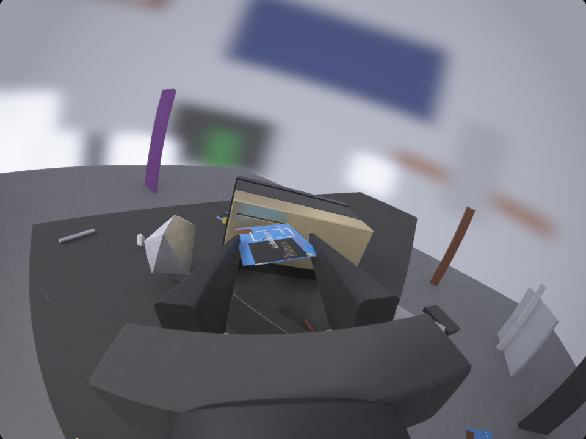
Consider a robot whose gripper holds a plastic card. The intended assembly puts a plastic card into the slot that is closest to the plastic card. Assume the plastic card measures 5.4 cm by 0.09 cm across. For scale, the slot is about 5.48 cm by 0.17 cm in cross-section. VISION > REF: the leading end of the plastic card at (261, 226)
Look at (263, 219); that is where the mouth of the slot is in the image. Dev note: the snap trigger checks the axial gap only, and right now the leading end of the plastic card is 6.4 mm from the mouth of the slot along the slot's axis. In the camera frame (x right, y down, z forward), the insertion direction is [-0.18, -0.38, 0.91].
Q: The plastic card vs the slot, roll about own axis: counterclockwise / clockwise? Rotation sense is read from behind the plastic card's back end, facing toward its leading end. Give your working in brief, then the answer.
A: Across its leading end, its midline runs from (236, 229) to (286, 223)
Matched to the slot, that would run from (236, 221) to (285, 230)
So it's rolled about 17° counterclockwise
=> Counterclockwise
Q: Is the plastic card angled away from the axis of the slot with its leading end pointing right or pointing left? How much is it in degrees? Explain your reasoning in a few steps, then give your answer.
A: Leading end at (261, 226)
50 mm back along its center line: (272, 242)
If it were straight, that would be at (265, 251)
The difference has a component of 8.3 px right
At about 1.24 px/mm, that's 8.3 / 1.24 = 6.7 mm
Its back end leans asin(6.7 / 50) = 8° that way, so its leading end points left
=> 8° left
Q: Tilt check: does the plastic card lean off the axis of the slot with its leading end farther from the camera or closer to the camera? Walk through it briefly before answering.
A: Leading end at (261, 226)
50 mm back along its center line: (272, 242)
If it were straight, that would be at (265, 251)
The difference has a component of 7.0 px closer to the camera
At about 1.08 px/mm, that's 7.0 / 1.08 = 6.5 mm
Its back end leans asin(6.5 / 50) = 7° that way, so its leading end points farther from the camera
=> Farther
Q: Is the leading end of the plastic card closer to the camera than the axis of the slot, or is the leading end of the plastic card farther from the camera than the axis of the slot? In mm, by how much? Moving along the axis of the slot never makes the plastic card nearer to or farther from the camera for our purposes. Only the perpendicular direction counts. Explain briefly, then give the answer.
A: Leading end at (261, 226), slot at (263, 219)
Gap along the axis ≈ 6.4 mm
Pushed straight in, it lands at (261, 223)
Its miss has a component of 4.1 px farther from the camera
Scale that way ≈ 0.89 px/mm
Offset = 4.1 / 0.89 = 4.6 mm
=> 4.6 mm farther
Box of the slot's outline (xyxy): [237, 213, 287, 225]
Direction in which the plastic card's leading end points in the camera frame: [-0.30, -0.24, 0.92]
